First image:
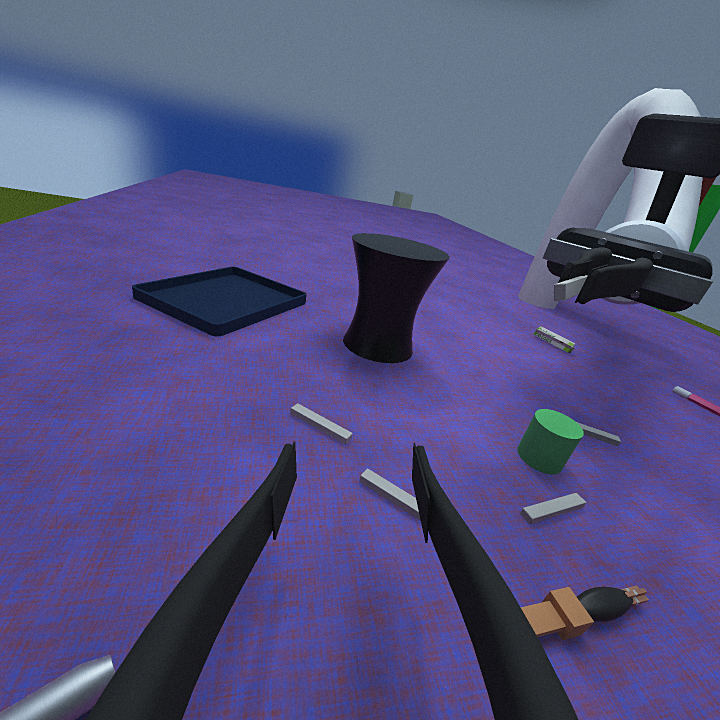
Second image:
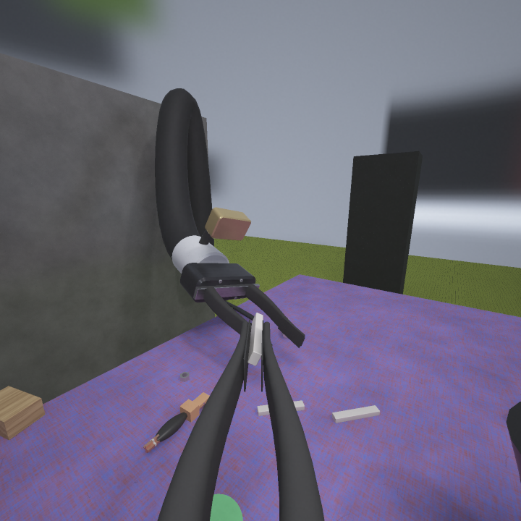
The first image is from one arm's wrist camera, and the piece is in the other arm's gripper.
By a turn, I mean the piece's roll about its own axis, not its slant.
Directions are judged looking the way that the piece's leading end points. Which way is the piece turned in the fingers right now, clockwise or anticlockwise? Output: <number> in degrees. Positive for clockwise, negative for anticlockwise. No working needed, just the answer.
+24
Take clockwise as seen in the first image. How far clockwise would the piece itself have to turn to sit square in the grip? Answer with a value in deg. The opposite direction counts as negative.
+24
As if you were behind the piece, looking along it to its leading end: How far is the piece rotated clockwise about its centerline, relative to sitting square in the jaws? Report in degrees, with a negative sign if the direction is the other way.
+24
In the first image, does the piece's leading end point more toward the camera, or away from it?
Toward
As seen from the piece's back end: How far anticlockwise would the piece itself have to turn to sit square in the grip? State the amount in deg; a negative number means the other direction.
+24
